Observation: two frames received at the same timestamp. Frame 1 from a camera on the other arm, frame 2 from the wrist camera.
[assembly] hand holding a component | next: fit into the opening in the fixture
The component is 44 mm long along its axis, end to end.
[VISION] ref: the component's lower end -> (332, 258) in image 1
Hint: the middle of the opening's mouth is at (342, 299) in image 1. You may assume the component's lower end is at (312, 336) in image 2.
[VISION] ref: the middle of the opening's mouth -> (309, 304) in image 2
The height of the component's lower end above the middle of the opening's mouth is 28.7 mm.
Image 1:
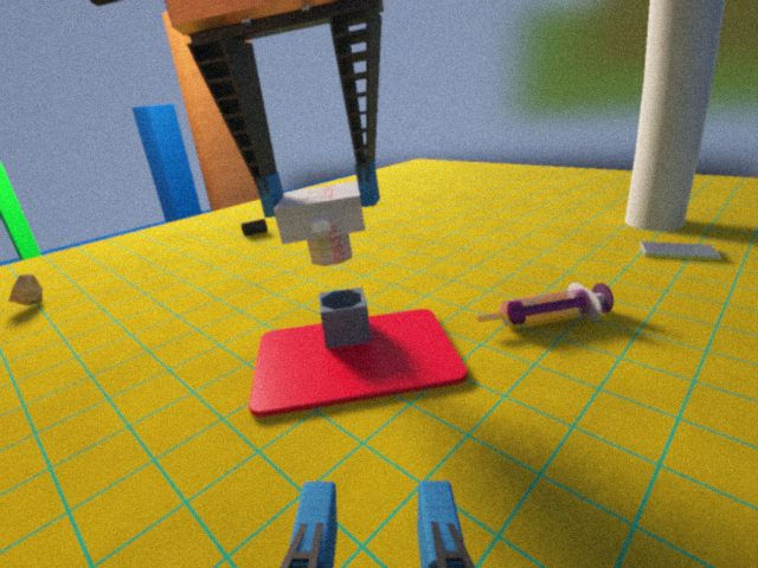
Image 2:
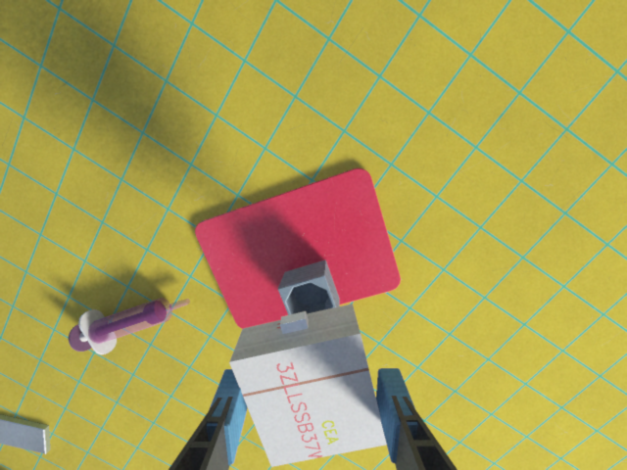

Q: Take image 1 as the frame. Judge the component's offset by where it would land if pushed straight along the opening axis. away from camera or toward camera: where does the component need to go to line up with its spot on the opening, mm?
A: toward camera, 5 mm
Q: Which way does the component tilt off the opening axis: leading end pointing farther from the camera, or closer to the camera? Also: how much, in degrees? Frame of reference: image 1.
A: 2 degrees closer
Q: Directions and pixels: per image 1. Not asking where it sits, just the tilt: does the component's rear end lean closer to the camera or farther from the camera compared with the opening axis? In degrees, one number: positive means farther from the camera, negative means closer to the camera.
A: 2
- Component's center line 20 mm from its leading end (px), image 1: (326, 230)
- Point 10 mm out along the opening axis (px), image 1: (340, 286)
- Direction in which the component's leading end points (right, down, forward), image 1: [0.15, 0.91, 0.38]
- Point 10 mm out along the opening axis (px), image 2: (307, 312)
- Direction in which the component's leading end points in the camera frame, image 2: [-0.01, -0.28, 0.96]
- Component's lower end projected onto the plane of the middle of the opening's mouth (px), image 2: (315, 309)
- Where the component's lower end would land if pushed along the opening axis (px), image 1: (337, 296)
